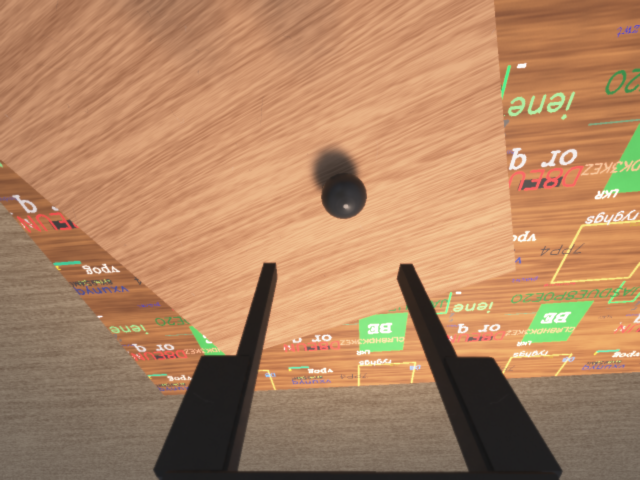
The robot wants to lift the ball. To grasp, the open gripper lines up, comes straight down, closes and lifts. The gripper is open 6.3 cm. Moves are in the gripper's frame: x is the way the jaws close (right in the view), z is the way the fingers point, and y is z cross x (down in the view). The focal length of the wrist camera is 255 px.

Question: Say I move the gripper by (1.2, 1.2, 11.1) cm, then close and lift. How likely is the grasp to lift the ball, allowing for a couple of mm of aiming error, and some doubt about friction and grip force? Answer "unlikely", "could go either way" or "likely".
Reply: could go either way
